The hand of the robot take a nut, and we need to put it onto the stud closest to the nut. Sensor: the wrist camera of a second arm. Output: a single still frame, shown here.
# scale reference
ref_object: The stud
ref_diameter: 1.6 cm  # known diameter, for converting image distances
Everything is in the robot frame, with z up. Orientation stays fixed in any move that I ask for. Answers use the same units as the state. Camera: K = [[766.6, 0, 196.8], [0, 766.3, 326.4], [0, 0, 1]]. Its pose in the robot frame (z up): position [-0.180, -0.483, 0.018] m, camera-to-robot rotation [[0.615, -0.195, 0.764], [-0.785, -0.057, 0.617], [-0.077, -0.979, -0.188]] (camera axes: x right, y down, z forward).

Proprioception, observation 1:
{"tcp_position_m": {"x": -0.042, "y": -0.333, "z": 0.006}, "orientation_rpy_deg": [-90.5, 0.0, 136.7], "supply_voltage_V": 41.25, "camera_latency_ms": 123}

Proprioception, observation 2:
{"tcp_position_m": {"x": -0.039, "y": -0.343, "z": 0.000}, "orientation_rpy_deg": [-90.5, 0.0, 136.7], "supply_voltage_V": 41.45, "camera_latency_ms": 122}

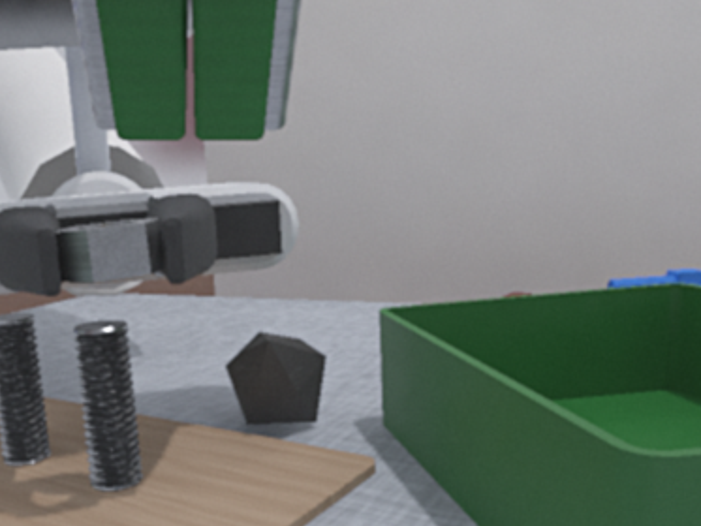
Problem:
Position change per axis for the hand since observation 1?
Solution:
{"x": 0.003, "y": -0.010, "z": -0.006}
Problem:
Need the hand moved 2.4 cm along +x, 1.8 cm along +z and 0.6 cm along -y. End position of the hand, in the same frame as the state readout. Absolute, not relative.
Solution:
{"x": -0.015, "y": -0.349, "z": 0.018}
